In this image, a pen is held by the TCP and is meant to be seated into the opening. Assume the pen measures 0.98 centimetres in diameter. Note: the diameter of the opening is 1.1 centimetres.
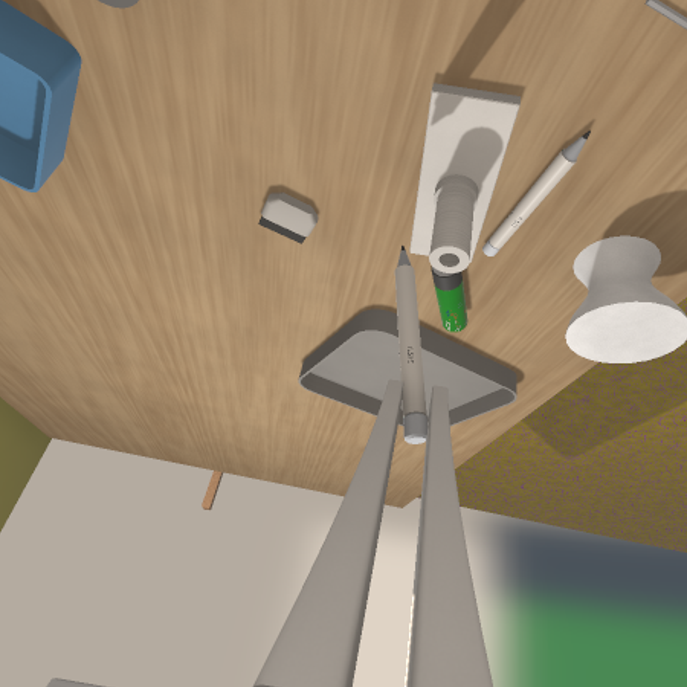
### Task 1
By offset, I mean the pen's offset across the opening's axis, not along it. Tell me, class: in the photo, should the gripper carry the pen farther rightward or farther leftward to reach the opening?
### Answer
It should carry it farther rightward.
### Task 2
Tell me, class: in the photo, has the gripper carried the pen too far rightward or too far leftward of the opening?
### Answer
It has carried it too far leftward.
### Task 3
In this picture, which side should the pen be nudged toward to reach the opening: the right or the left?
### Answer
It should be nudged toward the right.
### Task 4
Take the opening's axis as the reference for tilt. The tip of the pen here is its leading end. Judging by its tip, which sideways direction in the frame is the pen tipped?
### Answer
Left
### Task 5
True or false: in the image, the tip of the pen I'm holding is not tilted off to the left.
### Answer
False
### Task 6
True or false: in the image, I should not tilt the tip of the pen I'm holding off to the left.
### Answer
True
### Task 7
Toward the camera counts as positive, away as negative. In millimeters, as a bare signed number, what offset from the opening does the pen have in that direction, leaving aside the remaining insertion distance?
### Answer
7.5
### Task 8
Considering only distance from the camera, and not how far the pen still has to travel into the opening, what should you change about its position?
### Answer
Move it farther from the camera
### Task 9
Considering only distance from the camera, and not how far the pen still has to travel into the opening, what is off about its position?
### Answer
It is too close to the camera
